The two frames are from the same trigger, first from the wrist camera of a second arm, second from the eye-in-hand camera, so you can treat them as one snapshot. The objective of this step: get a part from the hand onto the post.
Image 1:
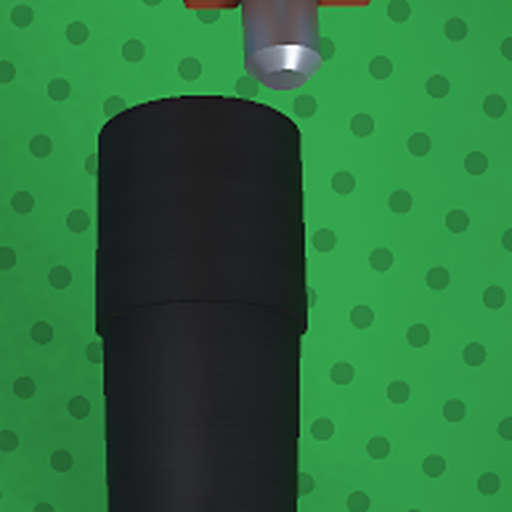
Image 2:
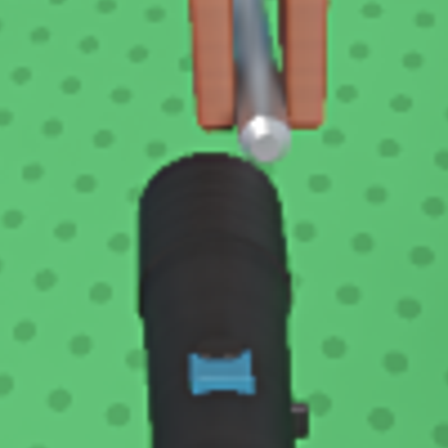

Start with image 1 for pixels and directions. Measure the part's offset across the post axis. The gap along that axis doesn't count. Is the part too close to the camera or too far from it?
Too far
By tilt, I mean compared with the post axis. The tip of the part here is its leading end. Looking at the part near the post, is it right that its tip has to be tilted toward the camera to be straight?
No
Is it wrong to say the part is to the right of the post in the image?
Yes
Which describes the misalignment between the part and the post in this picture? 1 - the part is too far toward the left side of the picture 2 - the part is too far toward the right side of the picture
1
